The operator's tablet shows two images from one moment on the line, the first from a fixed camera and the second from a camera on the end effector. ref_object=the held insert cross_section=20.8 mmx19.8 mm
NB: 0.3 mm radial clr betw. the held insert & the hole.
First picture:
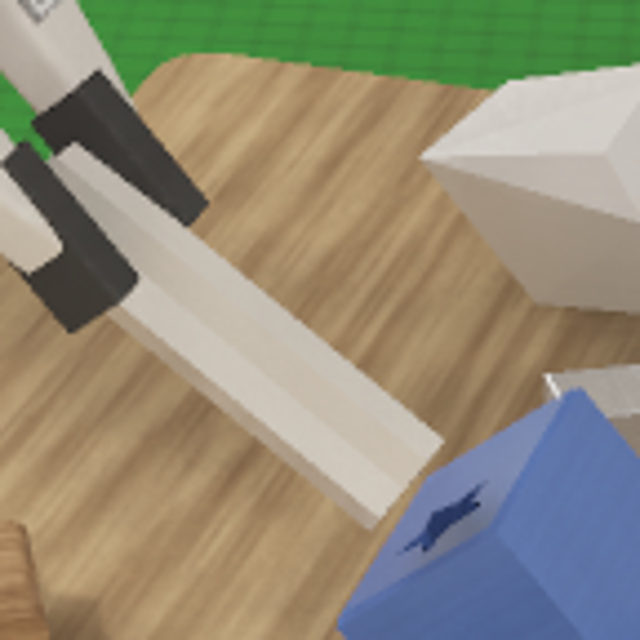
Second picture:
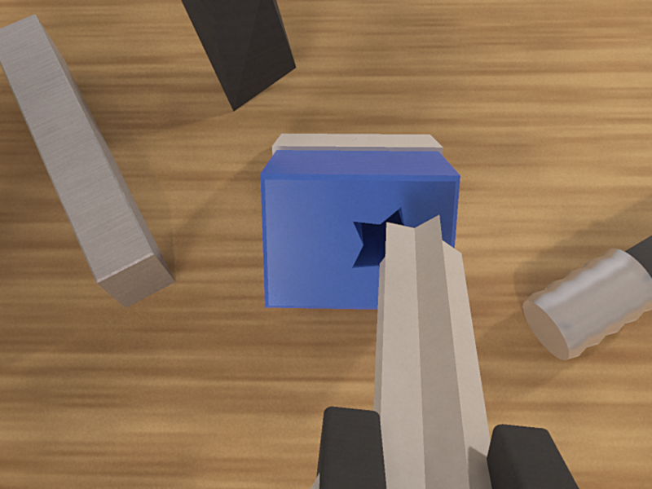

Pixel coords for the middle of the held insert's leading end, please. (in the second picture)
(418, 248)
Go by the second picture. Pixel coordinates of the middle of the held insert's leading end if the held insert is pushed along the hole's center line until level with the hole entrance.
(413, 234)
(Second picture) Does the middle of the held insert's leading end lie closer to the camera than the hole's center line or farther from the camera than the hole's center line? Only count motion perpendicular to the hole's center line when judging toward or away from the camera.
closer
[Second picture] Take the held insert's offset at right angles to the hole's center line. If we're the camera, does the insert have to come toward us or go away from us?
away from us
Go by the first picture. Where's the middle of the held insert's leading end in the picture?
(406, 487)
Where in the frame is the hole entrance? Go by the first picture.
(444, 520)
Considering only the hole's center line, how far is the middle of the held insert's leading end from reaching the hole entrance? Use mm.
11 mm
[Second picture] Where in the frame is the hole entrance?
(386, 245)
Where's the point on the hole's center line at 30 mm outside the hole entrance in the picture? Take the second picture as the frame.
(395, 288)
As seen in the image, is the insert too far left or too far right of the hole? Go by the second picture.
Too far right
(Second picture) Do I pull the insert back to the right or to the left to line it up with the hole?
left
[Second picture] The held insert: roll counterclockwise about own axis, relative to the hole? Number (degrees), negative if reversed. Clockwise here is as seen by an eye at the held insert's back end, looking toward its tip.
-5
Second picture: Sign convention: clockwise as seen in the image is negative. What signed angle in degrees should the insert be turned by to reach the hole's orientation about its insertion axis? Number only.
5
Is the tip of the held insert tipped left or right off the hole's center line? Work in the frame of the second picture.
right
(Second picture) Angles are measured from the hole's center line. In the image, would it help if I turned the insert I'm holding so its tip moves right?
No
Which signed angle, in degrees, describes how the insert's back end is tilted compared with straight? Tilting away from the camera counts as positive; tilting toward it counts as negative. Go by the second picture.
+14°
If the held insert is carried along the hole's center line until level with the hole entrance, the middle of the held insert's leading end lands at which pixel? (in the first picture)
(444, 533)
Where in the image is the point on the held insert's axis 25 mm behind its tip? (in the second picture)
(421, 313)
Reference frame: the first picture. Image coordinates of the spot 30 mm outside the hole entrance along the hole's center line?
(338, 393)
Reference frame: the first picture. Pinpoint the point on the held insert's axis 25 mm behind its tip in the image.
(296, 396)
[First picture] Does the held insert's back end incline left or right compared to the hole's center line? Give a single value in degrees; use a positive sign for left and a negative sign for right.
+11
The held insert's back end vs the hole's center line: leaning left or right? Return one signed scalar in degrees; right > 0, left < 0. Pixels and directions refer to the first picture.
-11
